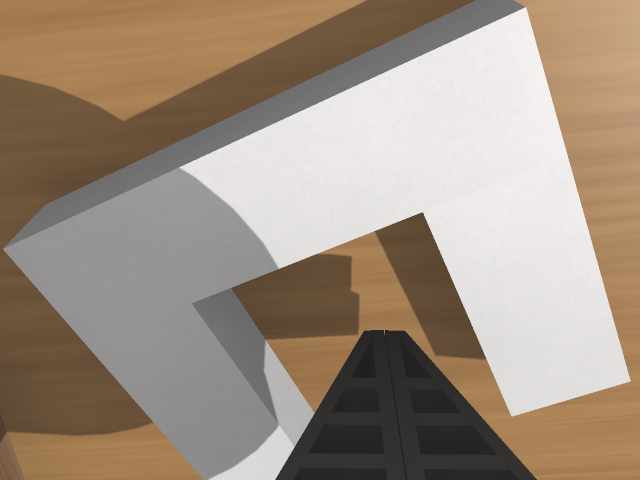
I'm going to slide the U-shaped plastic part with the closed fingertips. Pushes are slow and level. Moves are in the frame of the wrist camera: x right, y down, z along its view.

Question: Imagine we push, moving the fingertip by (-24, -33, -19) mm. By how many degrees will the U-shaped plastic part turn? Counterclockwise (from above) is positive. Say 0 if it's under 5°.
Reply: 0

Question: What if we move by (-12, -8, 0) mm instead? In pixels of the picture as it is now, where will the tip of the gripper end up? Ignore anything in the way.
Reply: (324, 312)

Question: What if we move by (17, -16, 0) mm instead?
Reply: (470, 273)

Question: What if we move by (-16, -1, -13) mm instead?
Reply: (303, 358)
